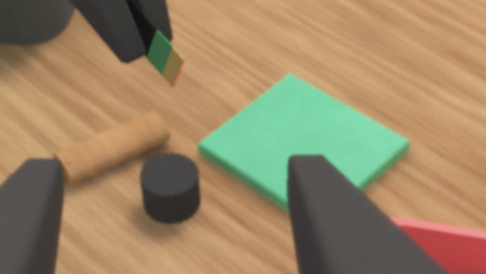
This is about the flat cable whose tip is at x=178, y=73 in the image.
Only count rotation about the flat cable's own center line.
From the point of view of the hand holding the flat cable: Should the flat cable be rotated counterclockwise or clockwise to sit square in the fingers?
clockwise
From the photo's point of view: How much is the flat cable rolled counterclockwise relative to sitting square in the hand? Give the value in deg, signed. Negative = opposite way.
-22
